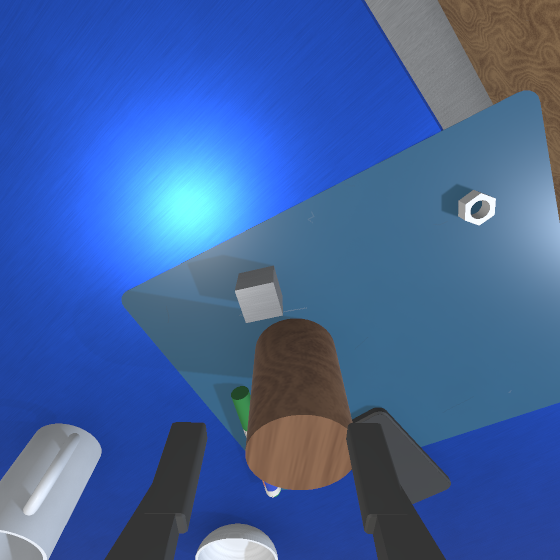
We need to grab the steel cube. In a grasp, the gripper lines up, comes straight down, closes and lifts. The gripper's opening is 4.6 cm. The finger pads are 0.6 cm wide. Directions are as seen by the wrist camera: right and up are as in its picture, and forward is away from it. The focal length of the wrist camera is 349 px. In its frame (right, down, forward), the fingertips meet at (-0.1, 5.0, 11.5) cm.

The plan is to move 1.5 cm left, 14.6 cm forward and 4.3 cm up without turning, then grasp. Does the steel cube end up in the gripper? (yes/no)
yes

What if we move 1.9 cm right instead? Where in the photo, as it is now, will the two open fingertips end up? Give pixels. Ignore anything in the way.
(265, 430) and (405, 431)
